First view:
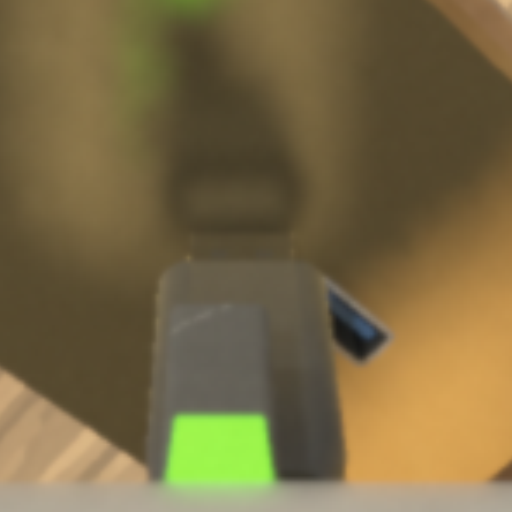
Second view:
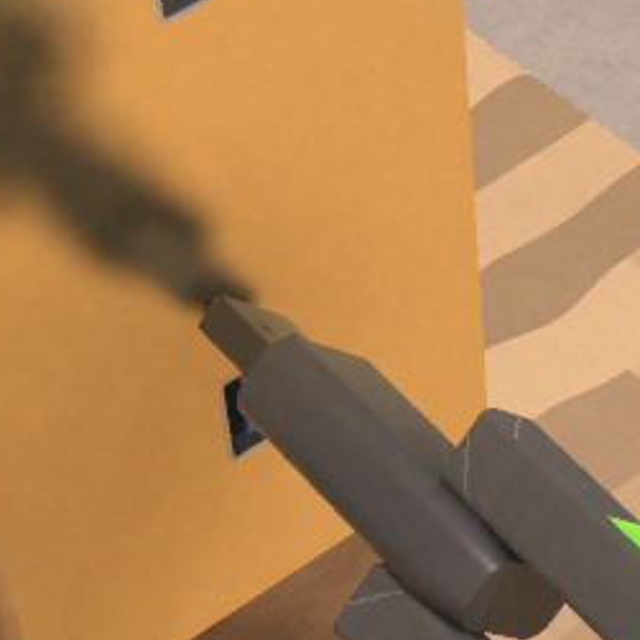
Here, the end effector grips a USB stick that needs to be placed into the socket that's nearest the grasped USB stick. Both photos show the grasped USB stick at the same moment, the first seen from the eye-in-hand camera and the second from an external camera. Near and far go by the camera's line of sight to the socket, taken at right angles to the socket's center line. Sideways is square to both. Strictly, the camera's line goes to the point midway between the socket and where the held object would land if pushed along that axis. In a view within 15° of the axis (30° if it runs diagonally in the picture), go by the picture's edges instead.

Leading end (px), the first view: (240, 249)
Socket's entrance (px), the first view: (340, 322)
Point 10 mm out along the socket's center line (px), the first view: (349, 363)
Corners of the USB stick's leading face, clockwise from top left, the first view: (190, 231), (291, 231), (290, 266), (190, 266)
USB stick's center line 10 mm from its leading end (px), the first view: (241, 290)
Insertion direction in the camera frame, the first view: [-0.03, -0.59, 0.81]
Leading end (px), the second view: (241, 320)
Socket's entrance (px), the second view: (246, 411)
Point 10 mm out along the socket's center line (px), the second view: (298, 461)
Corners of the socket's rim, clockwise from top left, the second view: (222, 386), (259, 363), (269, 436), (233, 458)
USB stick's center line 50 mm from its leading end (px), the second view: (518, 601)
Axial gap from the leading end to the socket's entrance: 2.0 mm
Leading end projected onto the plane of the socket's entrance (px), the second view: (231, 311)
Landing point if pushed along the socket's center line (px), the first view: (240, 241)

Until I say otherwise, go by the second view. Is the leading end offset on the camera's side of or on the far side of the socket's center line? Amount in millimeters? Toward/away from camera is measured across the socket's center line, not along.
Camera's side, 15.4 mm

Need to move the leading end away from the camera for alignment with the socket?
Yes

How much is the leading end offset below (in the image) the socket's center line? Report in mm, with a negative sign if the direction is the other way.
-6.9

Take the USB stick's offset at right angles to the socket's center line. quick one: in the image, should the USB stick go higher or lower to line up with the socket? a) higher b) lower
b

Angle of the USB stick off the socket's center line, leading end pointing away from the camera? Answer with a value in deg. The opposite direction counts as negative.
1

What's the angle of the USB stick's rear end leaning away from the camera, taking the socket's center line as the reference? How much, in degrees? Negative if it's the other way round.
-1

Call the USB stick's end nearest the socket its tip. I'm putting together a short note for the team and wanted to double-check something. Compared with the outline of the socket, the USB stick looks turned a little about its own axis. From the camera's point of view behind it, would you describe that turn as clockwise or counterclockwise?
Counterclockwise
